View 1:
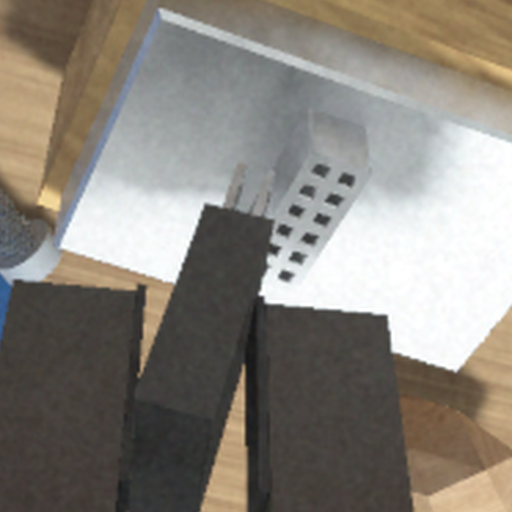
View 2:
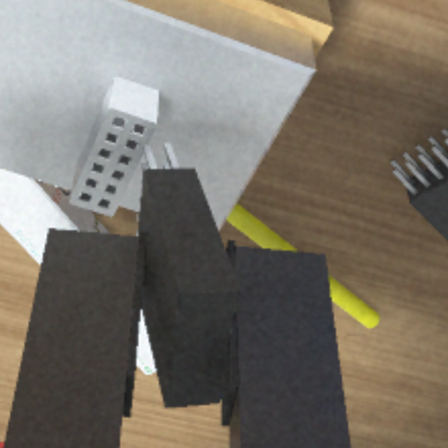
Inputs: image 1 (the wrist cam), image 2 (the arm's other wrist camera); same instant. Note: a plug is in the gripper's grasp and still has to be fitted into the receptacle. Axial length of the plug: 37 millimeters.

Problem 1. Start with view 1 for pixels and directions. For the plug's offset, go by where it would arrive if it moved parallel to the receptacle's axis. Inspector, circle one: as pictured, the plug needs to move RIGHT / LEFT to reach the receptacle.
Right
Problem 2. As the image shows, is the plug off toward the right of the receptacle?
No
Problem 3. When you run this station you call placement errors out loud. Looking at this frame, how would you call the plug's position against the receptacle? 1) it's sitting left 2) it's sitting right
1
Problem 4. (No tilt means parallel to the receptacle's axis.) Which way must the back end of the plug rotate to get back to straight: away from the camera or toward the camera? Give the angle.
Toward the camera, 3°
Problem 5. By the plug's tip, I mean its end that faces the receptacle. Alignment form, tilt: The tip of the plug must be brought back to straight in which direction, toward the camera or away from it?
The tip must be brought back 3° away from the camera.
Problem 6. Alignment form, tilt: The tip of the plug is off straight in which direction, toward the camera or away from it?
The tip is off straight by 3° toward the camera.
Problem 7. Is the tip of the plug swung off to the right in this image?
Yes.
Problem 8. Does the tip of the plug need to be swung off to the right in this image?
No.
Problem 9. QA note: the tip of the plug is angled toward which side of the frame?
Right
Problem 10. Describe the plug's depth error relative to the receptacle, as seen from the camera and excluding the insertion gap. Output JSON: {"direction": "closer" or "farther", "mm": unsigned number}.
{"direction": "closer", "mm": 3.6}
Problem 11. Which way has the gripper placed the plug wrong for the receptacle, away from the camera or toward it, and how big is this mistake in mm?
Toward the camera, 3.6 mm.
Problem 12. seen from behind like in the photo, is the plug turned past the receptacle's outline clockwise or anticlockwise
anticlockwise
